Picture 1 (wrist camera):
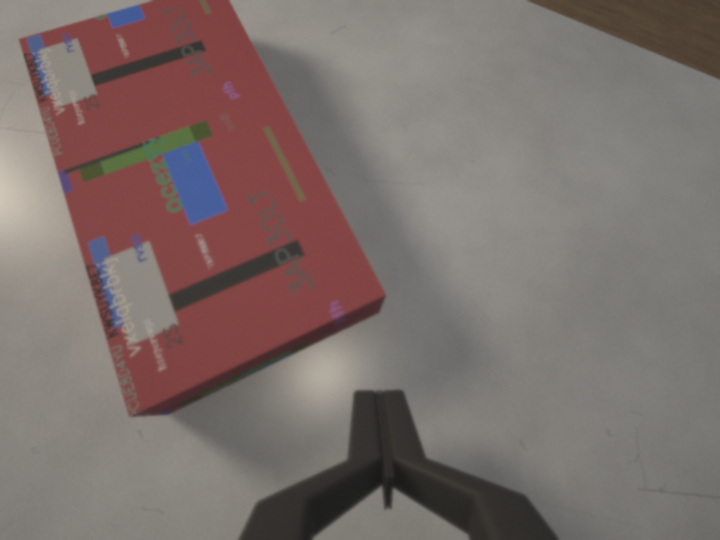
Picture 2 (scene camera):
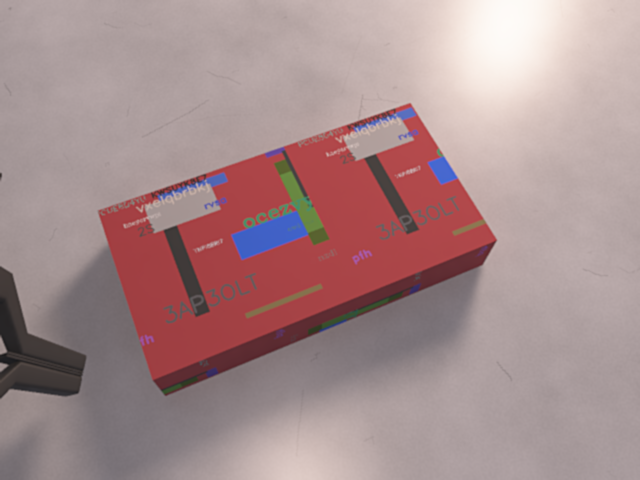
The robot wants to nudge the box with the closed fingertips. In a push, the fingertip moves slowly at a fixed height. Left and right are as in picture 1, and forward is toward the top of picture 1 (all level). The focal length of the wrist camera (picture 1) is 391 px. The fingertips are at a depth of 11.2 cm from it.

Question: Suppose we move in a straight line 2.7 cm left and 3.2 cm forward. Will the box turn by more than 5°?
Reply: No

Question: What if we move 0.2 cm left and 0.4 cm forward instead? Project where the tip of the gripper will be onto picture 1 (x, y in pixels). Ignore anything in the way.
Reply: [372, 388]

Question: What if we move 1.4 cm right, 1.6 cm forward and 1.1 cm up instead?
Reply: [432, 342]

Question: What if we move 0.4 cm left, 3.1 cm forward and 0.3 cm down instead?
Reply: [363, 300]

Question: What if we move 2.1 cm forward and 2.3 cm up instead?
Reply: [384, 312]
